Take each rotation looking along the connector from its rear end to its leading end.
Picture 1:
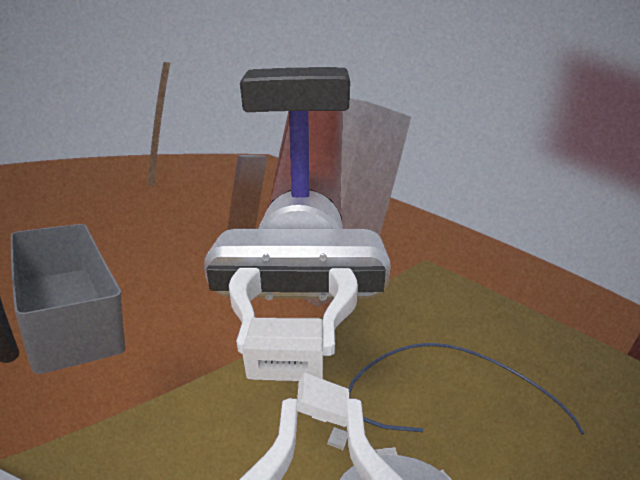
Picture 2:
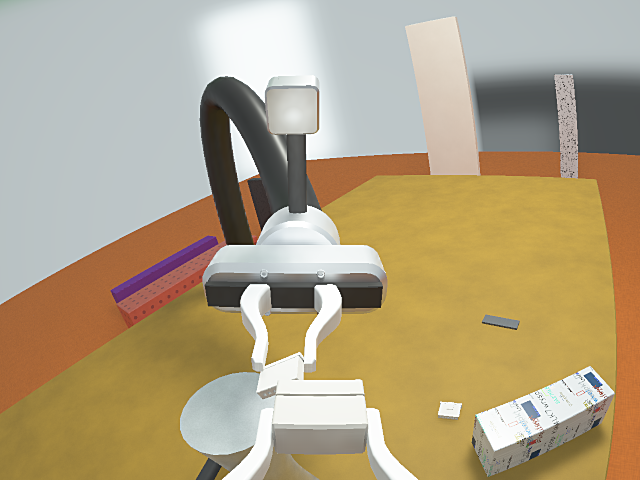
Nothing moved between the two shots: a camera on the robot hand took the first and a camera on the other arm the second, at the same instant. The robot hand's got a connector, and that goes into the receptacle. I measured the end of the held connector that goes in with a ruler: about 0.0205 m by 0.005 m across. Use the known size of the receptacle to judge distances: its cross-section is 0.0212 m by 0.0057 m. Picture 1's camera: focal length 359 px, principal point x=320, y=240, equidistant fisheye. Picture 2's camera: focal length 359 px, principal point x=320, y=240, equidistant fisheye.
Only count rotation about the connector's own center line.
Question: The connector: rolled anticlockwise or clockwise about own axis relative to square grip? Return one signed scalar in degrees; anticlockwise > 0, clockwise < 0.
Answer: -29
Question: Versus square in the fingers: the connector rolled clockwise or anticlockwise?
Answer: clockwise
